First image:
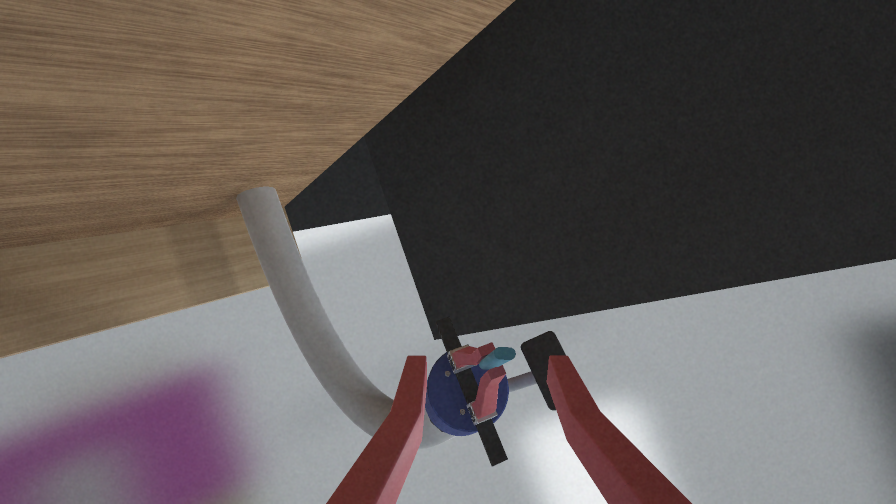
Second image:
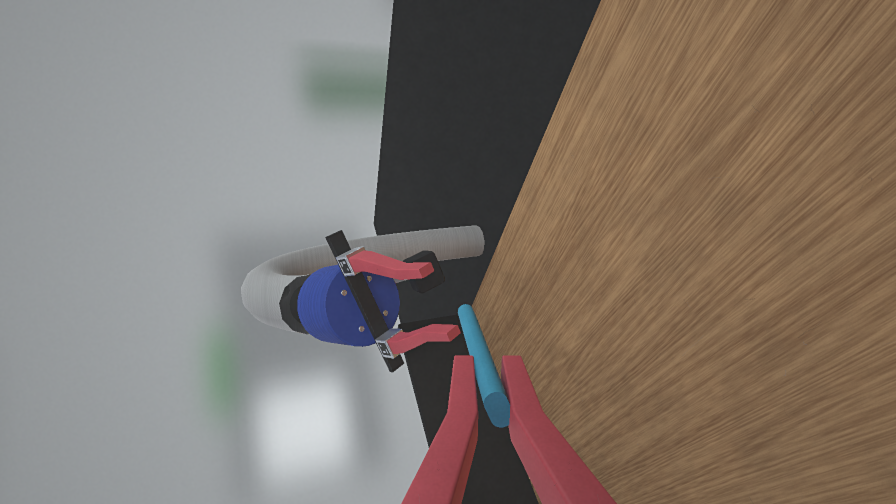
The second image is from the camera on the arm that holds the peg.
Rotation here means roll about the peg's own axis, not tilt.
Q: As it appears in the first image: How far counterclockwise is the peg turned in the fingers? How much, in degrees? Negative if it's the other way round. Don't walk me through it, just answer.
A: -23

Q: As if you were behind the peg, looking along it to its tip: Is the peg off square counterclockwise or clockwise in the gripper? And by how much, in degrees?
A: 23° counterclockwise

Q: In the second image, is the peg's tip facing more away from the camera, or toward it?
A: Away

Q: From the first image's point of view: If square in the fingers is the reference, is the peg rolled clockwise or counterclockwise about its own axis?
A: Clockwise

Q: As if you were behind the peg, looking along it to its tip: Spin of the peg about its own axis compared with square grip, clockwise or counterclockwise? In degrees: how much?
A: 23° counterclockwise
